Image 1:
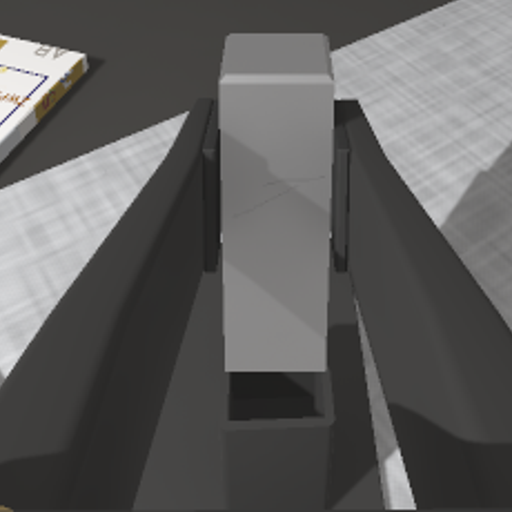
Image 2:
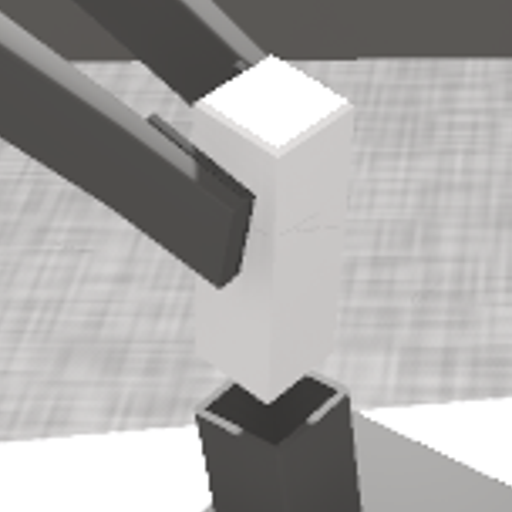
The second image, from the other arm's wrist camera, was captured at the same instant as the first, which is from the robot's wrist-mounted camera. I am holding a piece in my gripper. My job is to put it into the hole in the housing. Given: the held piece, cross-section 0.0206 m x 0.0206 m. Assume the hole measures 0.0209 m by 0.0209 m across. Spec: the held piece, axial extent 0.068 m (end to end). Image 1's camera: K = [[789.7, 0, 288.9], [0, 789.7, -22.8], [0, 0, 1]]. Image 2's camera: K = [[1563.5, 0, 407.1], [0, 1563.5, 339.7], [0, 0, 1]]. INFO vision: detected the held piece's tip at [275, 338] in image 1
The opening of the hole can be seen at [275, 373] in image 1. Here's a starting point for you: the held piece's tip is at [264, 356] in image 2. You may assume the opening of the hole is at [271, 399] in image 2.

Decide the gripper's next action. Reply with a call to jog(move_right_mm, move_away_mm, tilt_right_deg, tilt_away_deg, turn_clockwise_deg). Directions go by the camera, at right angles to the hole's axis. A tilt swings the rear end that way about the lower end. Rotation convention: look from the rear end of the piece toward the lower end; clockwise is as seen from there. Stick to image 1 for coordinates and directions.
jog(0.0, 0.0, 0, -11, -2)
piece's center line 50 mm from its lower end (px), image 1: [276, 137]
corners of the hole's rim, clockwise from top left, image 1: [229, 334], [317, 330], [325, 417], [228, 421]
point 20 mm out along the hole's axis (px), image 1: [275, 316]
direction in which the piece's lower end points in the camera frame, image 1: [-0.01, 0.94, 0.33]
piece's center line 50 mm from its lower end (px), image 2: [271, 177]
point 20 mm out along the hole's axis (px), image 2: [260, 328]
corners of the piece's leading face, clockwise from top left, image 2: [203, 356], [262, 311], [326, 355], [267, 402]
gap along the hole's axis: 12.6 mm
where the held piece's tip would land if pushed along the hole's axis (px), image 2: [271, 399]
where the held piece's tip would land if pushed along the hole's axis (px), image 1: [275, 373]
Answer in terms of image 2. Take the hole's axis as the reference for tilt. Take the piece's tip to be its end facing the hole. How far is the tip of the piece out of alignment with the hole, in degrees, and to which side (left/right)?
7 degrees, left
